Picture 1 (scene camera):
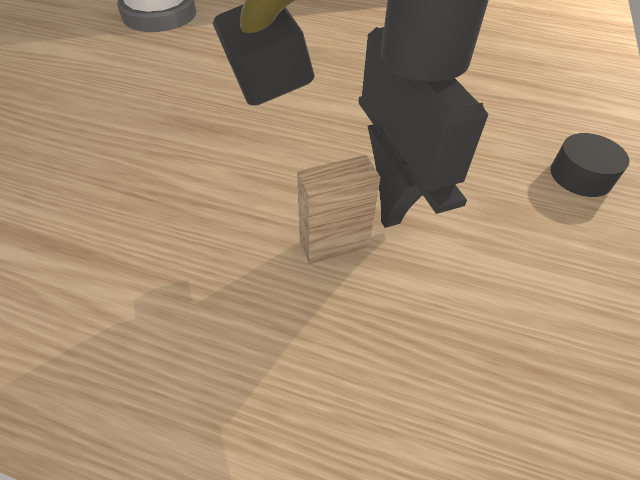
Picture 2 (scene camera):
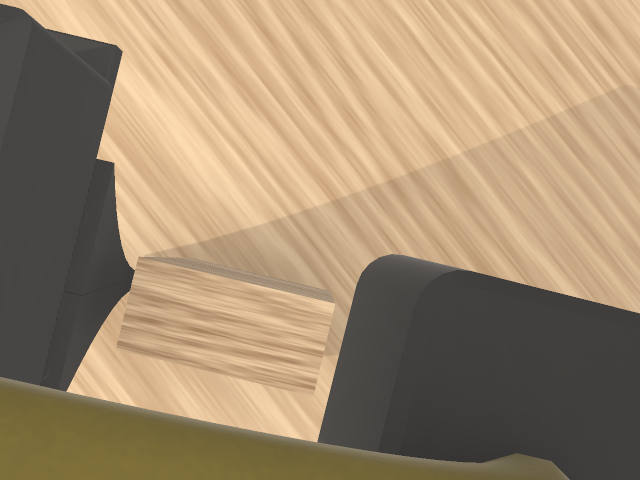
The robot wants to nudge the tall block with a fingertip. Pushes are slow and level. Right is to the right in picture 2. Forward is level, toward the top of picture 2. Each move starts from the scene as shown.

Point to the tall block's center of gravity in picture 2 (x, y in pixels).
[241, 315]

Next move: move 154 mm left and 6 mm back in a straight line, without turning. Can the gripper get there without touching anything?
Yes.

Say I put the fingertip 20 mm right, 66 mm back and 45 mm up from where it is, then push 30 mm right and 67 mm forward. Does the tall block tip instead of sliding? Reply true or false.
true
